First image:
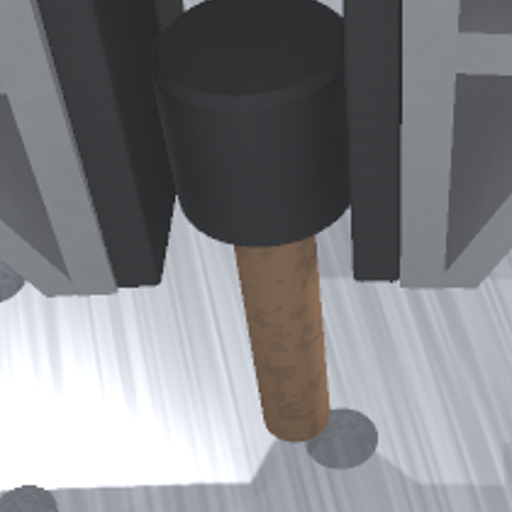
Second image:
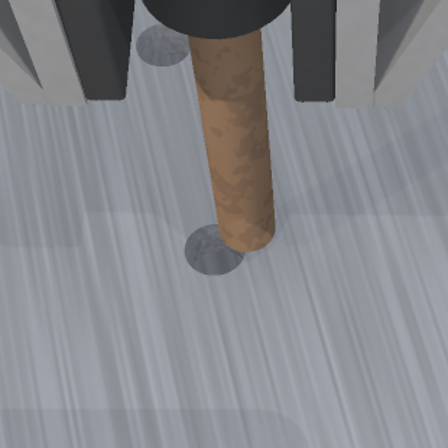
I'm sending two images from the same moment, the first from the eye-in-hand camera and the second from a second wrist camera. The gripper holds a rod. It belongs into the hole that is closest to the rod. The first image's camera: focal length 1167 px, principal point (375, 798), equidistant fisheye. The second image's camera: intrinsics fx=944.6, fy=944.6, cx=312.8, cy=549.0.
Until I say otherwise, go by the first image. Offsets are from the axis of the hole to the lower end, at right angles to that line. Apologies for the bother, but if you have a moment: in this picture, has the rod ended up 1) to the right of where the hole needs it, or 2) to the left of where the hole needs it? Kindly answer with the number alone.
2
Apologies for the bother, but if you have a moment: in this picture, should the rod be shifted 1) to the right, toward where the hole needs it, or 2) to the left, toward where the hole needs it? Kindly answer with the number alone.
1
